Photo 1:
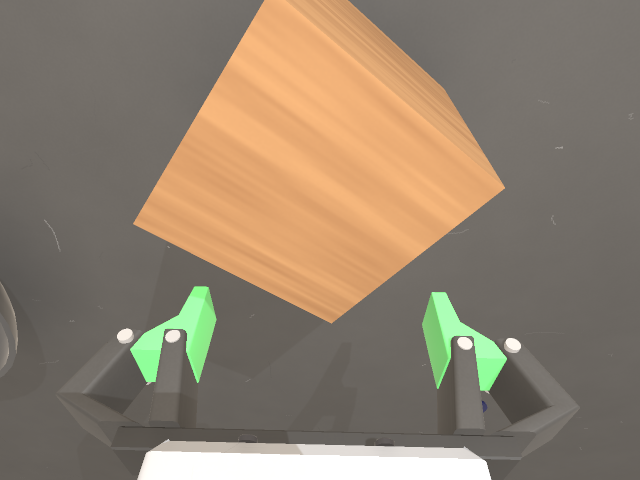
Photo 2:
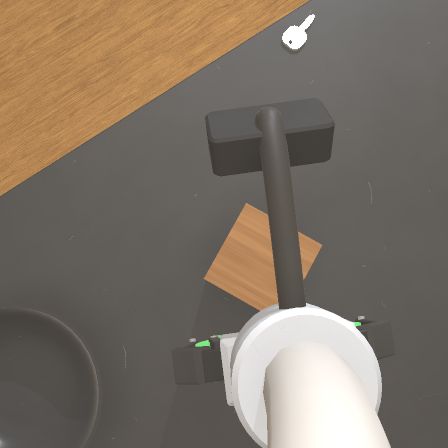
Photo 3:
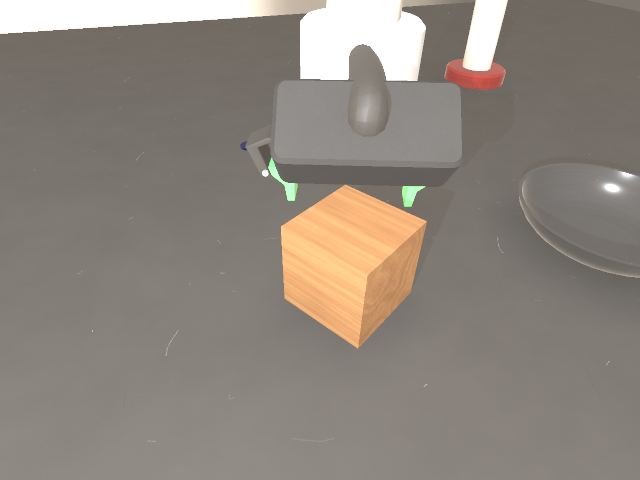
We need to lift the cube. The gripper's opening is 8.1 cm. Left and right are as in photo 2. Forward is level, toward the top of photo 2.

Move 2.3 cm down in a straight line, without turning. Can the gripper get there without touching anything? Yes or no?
Yes
